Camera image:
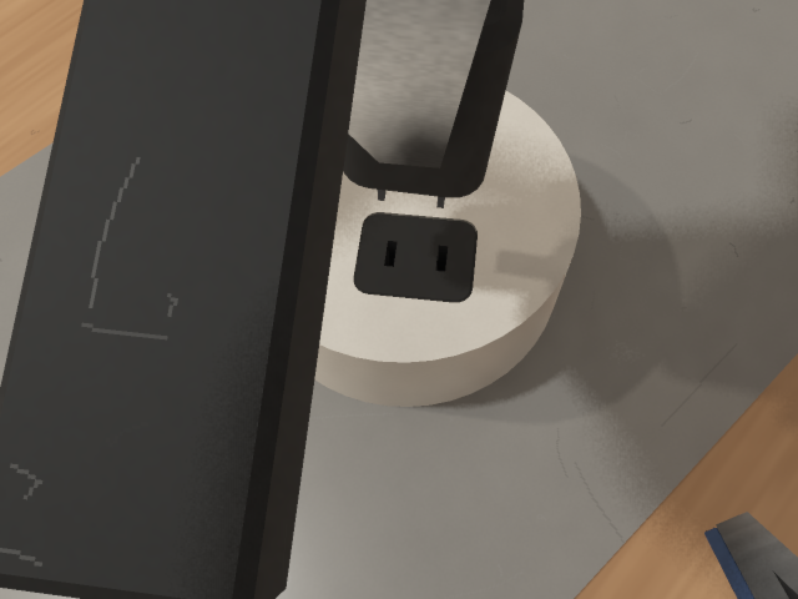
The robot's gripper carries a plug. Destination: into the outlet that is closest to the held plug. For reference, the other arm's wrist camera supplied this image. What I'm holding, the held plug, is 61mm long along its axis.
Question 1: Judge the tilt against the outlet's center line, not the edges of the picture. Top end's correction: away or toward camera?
away
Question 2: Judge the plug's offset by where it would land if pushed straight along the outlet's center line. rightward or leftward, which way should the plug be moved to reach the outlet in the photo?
rightward
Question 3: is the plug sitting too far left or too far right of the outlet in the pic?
too far left
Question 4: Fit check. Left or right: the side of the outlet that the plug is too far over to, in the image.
Left
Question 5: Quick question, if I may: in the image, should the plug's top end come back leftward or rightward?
It should come back 2.7° leftward.
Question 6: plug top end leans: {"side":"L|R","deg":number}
{"side":"R","deg":2.7}
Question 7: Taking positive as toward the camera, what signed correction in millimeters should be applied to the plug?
+1.1 mm
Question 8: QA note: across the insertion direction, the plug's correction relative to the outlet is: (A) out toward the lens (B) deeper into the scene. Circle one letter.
A
